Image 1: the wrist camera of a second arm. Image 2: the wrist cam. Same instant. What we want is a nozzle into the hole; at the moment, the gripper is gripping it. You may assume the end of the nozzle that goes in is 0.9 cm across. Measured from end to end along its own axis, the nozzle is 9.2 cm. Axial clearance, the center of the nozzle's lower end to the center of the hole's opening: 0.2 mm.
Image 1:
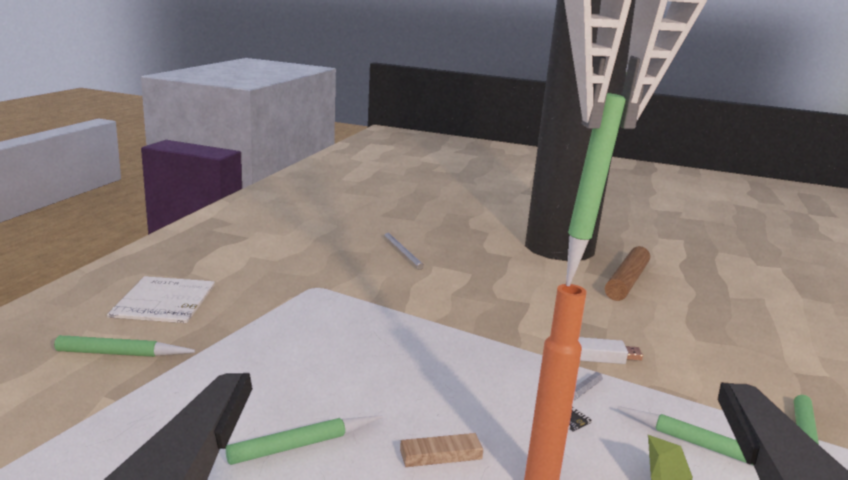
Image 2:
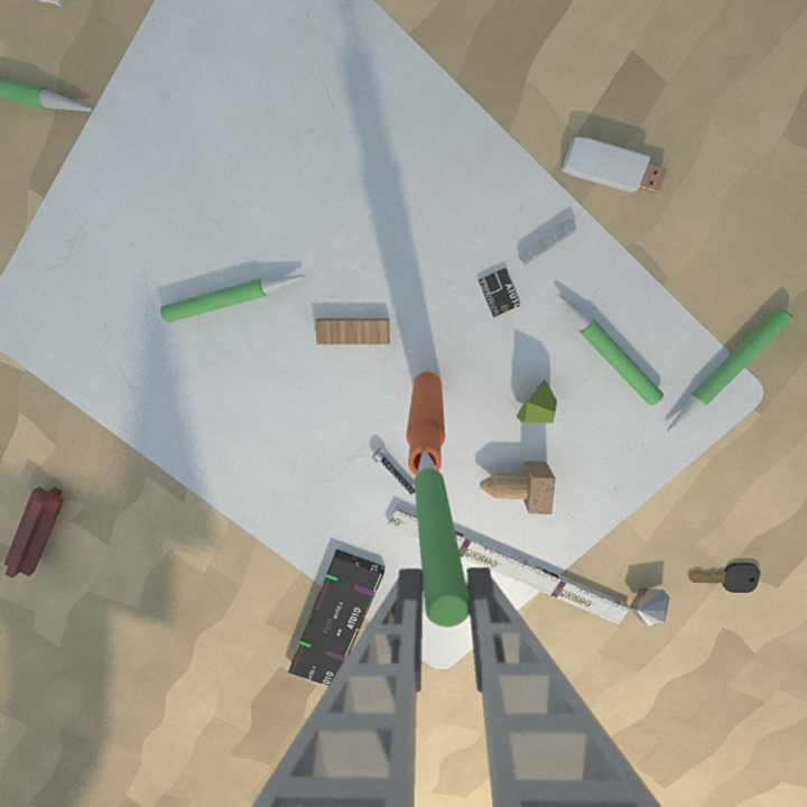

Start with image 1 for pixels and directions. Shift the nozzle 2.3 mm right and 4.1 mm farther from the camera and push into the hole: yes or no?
No. That move goes the wrong way. Swing the nozzle's rear end 4° left, pivoting on its tip. Move the nozzle 2.3 mm right and 4.1 mm closer to the camera. Then guide it straight in.
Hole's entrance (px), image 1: (571, 289)
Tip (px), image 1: (567, 285)
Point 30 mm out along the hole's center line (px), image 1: (581, 230)
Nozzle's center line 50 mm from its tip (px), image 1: (591, 186)
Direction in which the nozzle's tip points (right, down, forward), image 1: [-0.14, 0.92, 0.35]
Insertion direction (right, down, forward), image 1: [-0.07, 0.93, 0.36]
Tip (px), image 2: (424, 452)
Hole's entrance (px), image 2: (424, 462)
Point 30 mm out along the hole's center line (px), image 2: (423, 497)
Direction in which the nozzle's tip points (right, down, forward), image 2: [-0.02, -0.31, 0.95]
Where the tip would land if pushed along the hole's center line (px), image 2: (424, 451)
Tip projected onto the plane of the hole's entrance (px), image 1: (567, 285)
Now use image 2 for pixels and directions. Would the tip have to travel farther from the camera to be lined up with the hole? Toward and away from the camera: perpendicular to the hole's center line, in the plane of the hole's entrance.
Yes
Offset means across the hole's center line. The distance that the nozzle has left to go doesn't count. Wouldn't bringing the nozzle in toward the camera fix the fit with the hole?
No
